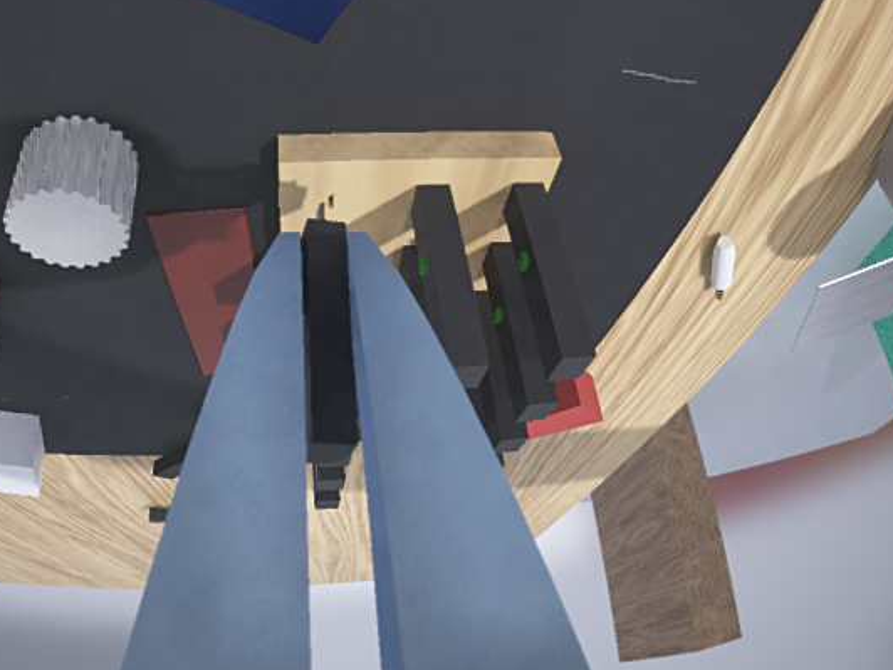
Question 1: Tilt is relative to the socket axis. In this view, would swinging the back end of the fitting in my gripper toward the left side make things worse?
Yes
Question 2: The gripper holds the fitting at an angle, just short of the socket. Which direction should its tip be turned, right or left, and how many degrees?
Left, 2.3 degrees
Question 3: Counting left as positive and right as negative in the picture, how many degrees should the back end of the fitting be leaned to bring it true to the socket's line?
-2.3°
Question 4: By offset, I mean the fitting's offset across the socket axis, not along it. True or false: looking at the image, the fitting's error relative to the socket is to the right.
False
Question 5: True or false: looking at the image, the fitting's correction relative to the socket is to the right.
True
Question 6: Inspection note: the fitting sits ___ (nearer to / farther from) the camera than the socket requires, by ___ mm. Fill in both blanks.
Nearer to, 11.6 mm
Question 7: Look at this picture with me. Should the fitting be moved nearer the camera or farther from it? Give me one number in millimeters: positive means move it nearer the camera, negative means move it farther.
-11.6 mm
